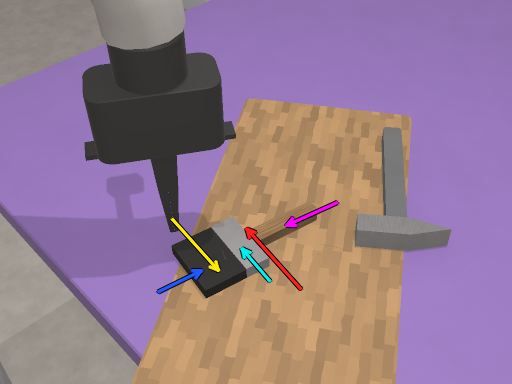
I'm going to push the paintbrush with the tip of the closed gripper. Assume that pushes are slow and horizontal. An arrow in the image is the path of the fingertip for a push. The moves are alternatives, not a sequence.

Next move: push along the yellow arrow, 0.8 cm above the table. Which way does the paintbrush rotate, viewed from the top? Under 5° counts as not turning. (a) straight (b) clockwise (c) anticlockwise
c

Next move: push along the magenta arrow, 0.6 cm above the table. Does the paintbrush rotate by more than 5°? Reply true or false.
false

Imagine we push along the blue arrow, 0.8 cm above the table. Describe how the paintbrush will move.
It slides along with almost no turn.
